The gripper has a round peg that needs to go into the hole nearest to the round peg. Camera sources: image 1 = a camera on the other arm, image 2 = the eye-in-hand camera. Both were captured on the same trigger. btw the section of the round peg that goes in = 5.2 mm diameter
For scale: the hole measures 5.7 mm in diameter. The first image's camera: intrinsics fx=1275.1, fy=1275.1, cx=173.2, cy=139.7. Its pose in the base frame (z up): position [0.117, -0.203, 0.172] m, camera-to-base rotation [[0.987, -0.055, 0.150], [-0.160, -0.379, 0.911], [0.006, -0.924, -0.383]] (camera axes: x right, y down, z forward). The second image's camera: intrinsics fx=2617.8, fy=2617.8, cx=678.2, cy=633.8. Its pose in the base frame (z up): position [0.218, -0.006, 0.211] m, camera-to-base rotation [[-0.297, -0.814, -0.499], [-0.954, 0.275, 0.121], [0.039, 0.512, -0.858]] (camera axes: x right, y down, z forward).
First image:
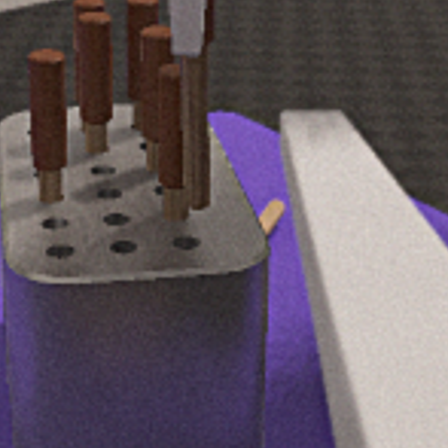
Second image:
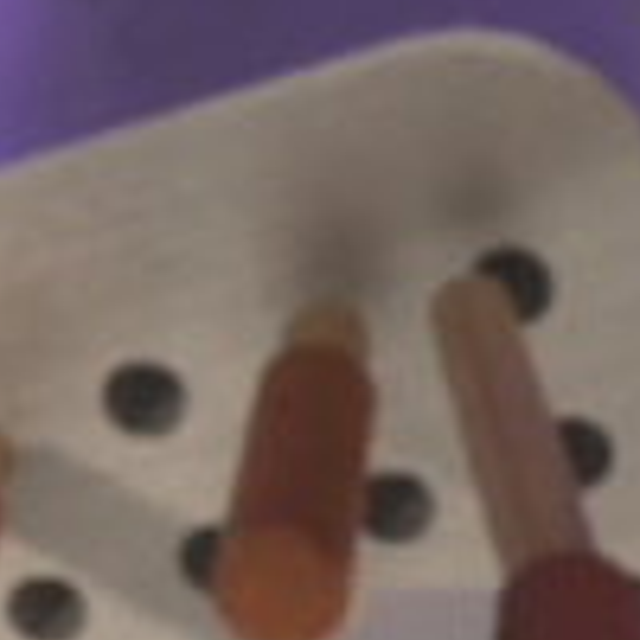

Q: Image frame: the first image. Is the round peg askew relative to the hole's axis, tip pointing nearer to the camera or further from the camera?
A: Further

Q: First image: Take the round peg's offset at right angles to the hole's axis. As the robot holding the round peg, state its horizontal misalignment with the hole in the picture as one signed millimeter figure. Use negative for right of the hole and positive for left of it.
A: -2.1 mm

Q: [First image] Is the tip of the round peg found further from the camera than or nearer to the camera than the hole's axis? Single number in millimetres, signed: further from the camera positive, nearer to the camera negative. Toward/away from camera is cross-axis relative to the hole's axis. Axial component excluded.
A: +1.9

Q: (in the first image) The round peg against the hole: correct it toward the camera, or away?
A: toward the camera

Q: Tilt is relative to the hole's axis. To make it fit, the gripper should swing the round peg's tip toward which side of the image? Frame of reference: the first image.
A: Left

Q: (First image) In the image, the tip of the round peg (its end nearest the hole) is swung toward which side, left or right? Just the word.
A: right
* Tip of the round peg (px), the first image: [197, 202]
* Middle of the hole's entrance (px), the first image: [186, 242]
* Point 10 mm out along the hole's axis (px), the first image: [186, 196]
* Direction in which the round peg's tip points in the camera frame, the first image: [0.03, 0.85, 0.52]
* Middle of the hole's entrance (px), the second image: [510, 288]
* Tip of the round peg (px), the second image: [470, 313]
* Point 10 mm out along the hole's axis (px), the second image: [507, 354]
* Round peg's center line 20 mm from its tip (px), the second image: [518, 464]
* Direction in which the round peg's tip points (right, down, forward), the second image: [-0.20, -0.51, 0.84]
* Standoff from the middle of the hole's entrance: 7.9 mm
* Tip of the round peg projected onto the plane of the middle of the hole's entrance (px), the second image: [474, 262]
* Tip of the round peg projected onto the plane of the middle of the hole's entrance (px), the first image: [196, 238]

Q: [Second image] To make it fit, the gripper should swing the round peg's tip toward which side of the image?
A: Right
